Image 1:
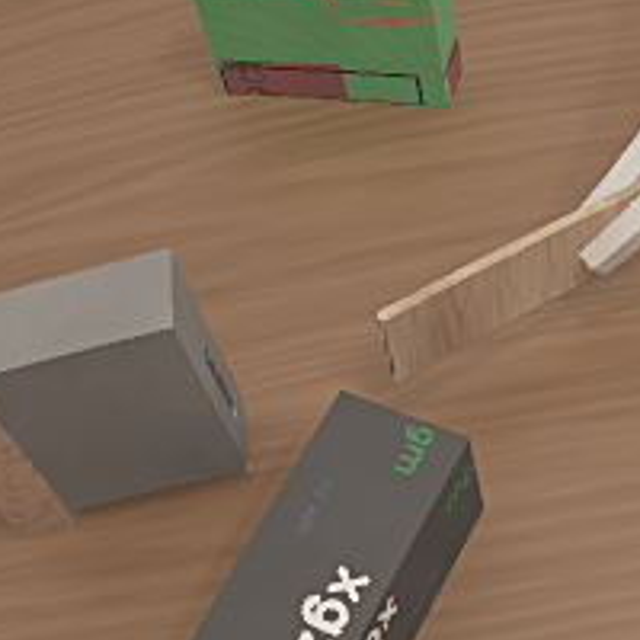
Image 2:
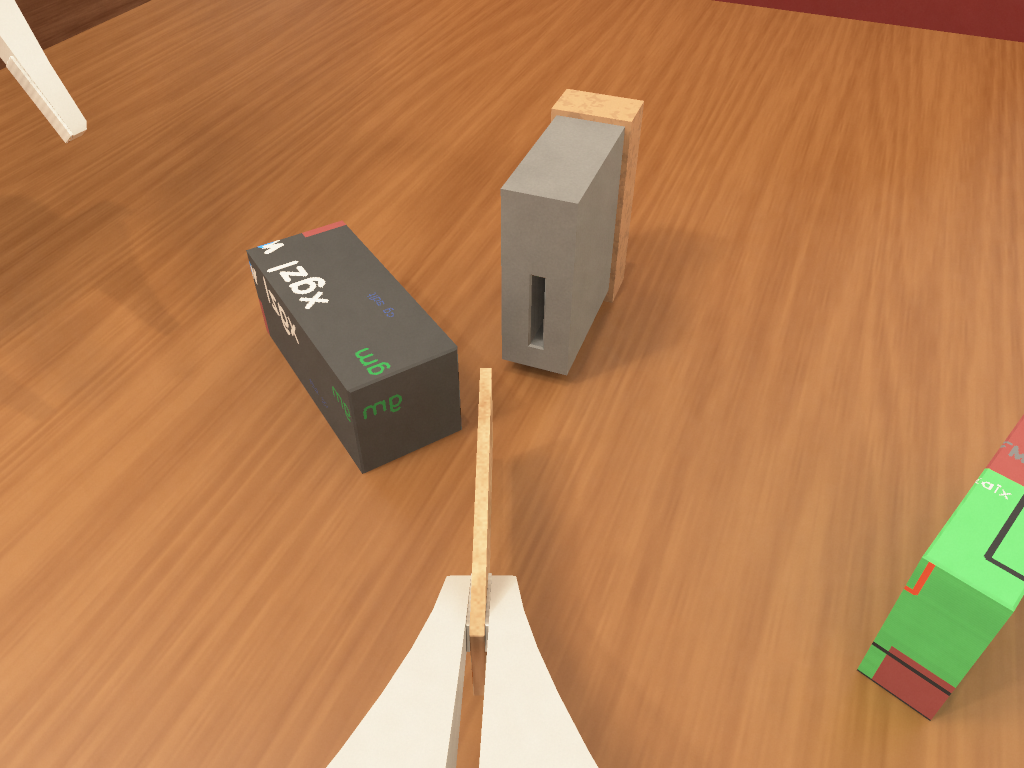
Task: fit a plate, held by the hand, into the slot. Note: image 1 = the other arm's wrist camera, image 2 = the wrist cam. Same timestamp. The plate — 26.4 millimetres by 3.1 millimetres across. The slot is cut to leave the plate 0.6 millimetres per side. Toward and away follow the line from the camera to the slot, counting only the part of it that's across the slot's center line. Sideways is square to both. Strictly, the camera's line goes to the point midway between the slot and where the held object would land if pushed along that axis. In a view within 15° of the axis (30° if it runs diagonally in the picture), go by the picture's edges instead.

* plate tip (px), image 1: x=386, y=348
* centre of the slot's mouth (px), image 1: x=222, y=384
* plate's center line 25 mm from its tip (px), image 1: x=472, y=303
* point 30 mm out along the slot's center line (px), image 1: x=337, y=358
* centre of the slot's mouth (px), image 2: x=536, y=313
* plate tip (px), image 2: x=486, y=402
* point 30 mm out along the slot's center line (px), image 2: x=502, y=372
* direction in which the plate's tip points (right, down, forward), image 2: [0.00, -0.69, 0.72]
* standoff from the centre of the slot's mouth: 43 mm
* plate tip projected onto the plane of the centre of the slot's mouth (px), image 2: x=536, y=314
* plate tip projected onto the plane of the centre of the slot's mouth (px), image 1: x=222, y=385
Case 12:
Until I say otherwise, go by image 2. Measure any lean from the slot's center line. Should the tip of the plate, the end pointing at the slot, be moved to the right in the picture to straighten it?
Yes
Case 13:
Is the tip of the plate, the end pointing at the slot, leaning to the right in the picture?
No
